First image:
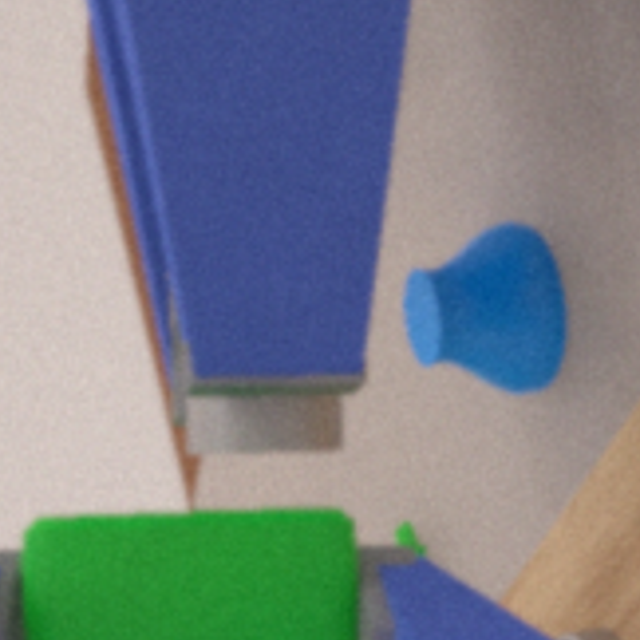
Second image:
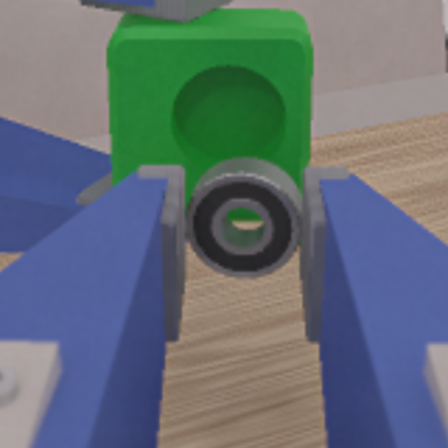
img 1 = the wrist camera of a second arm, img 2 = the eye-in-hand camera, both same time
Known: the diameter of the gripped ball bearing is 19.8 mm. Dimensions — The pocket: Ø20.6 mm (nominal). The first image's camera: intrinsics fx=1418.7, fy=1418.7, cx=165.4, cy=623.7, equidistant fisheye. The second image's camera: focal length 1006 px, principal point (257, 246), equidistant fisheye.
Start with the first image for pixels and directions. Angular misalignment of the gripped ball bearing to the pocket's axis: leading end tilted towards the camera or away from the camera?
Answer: Away
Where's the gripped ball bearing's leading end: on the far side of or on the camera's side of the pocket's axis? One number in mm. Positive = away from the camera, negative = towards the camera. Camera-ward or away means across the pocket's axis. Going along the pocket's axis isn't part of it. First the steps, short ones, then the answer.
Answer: The first image: leading end at (266, 452), pocket at (163, 522)
The second image: leading end at (247, 210), pocket at (228, 120)
Let g be the gap along the axis, d the offset away from the first image's camera, and s the offset to the right in the first image
s ≈ 13.1 mm
In the first image it looks 8.5 mm out along the axis: 1.0 g - 0.06 d = 8.5
In the second image it looks 4.0 mm across the axis (right is positive): 1.0 d - 0.04 s = 4.0
Solving: g = 8.8 mm, d = 4.5 mm
Answer: 4.5
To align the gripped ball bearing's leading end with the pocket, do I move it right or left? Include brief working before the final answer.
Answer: Leading end at (266, 452), pocket at (163, 522)
Gap along the axis ≈ 8.7 mm
Pushed straight in, it lands at (268, 521)
Its miss has a component of 104.9 px right
Scale that way ≈ 8.02 px/mm
Offset = 104.9 / 8.02 = 13.1 mm
Answer: Left
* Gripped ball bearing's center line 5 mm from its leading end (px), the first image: (264, 413)
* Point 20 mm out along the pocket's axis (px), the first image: (158, 362)
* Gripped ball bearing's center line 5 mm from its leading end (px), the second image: (243, 222)
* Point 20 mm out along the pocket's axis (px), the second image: (226, 162)
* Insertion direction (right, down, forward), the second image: [-0.01, -0.45, 0.90]
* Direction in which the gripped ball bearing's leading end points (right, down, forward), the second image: [0.11, -0.44, 0.89]
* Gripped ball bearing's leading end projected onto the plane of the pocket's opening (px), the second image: (247, 190)
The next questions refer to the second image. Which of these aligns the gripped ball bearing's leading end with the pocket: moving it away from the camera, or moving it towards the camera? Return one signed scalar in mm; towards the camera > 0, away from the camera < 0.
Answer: 13.4
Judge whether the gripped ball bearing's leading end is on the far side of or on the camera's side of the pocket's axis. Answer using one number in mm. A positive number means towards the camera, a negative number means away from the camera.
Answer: -13.4
